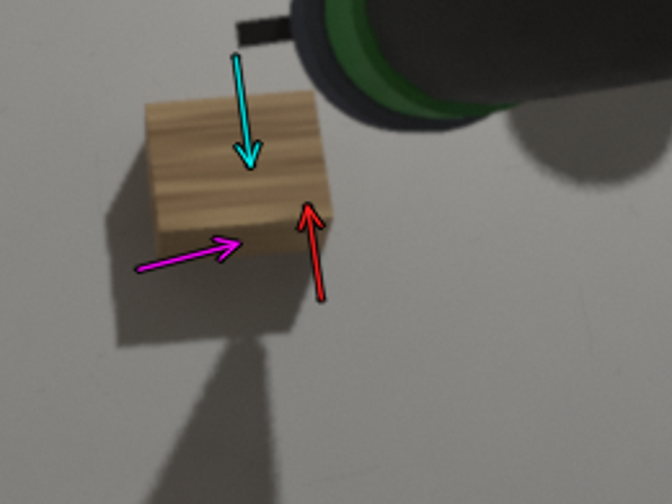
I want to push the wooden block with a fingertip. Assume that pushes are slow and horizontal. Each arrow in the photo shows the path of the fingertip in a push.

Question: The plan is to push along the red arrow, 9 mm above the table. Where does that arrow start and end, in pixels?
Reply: From (321, 299) to (307, 207)

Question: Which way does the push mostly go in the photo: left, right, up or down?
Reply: up

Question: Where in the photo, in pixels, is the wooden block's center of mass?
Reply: (235, 177)

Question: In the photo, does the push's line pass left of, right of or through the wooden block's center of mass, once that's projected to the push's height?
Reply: Right of it

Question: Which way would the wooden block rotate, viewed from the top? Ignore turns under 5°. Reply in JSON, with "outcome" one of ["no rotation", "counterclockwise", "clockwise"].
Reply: {"outcome": "counterclockwise"}
